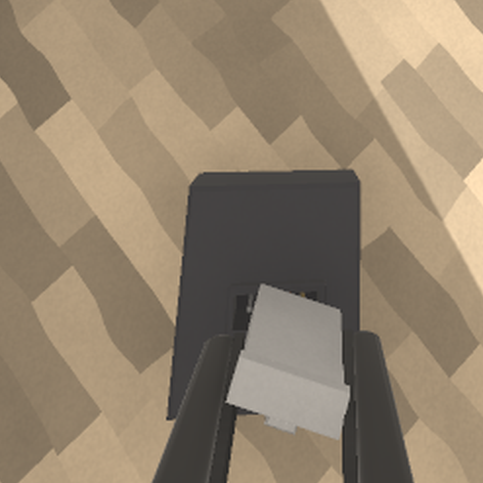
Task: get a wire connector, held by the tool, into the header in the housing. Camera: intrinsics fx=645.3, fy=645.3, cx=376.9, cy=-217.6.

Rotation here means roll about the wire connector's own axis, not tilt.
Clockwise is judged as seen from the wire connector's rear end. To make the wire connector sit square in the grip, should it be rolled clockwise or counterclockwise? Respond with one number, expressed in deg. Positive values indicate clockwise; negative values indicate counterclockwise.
-16.3

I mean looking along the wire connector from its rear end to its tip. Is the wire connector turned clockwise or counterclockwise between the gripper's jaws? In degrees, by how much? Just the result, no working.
16.3° clockwise

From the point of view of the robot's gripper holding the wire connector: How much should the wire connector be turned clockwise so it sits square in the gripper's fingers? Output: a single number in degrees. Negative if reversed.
-16.3

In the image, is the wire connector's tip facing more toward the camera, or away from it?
Away

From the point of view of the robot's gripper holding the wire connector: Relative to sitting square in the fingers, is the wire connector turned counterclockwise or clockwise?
Clockwise
